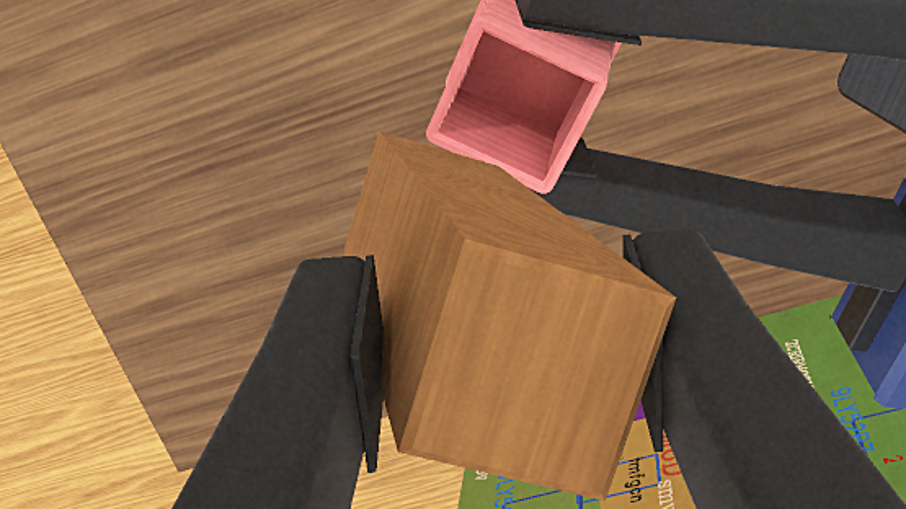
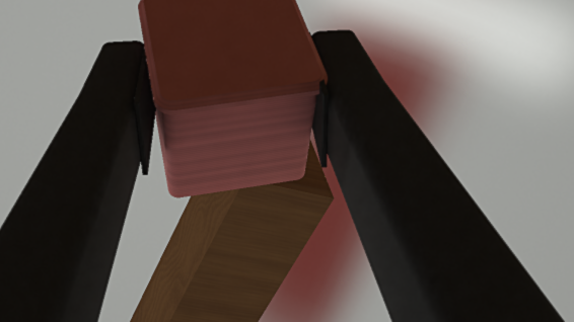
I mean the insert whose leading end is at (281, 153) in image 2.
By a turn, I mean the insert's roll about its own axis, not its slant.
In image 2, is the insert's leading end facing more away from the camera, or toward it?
toward
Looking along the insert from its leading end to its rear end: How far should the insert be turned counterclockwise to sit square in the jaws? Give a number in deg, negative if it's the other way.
-22
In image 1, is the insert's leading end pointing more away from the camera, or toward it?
away
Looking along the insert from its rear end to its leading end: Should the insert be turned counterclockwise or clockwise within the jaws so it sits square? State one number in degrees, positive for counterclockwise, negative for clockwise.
22
